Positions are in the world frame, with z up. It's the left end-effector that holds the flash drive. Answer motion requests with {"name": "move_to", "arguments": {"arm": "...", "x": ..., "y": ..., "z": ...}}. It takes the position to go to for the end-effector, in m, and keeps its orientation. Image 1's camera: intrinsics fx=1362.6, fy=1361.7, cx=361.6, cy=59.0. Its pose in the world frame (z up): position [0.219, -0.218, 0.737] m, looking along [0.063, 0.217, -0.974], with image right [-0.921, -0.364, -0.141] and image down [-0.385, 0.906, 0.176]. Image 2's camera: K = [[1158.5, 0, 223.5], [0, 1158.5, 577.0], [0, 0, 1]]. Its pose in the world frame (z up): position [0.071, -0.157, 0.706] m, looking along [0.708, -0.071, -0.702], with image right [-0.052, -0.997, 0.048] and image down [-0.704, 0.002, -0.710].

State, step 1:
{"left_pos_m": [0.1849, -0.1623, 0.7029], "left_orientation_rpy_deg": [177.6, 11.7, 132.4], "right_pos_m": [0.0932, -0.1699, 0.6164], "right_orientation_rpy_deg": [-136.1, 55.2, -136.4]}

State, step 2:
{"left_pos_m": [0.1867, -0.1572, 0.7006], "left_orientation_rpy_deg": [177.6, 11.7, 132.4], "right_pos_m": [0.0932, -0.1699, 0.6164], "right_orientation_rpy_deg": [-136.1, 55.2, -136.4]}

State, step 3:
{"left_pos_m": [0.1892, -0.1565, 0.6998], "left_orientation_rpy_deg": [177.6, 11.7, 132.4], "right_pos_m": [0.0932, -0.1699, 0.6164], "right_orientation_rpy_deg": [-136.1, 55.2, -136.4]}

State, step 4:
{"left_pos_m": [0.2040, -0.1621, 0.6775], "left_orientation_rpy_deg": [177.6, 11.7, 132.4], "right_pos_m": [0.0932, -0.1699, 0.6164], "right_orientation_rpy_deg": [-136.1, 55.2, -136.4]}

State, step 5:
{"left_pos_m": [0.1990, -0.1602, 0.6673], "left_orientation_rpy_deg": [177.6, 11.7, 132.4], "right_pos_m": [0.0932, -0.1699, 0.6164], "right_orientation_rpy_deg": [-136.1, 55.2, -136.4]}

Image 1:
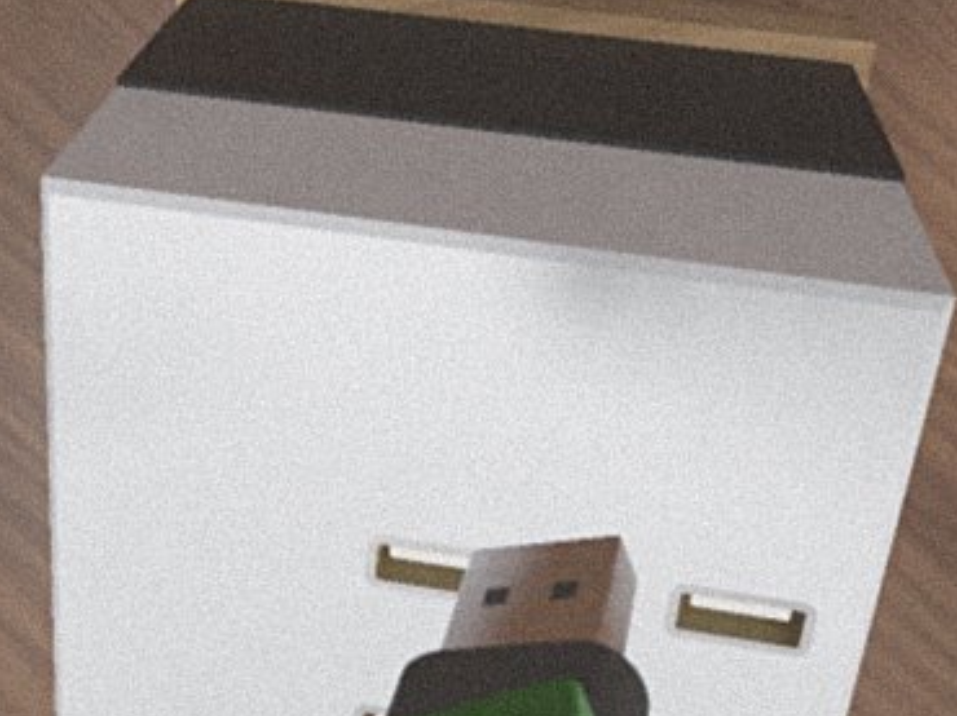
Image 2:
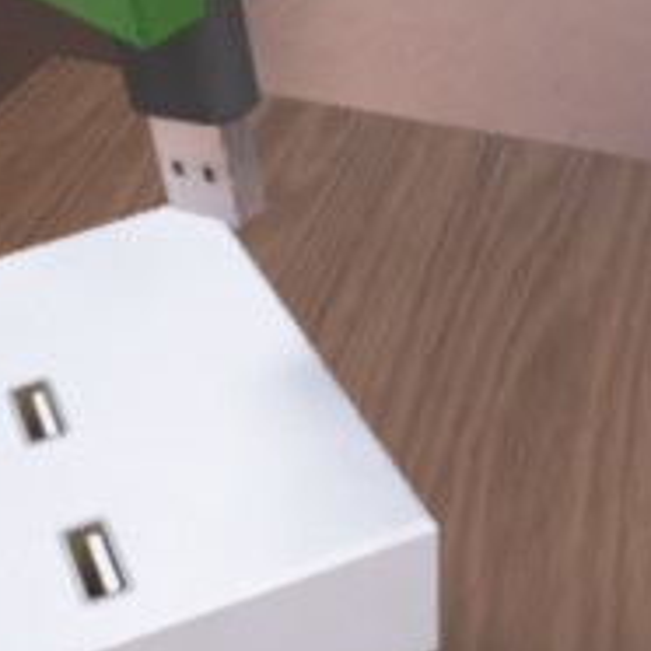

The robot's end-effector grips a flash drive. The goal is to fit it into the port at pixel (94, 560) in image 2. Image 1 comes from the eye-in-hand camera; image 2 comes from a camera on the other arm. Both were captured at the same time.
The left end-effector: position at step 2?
[0.1867, -0.1572, 0.7006]
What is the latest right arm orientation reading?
[-136.1, 55.2, -136.4]
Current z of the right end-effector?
0.6164 m
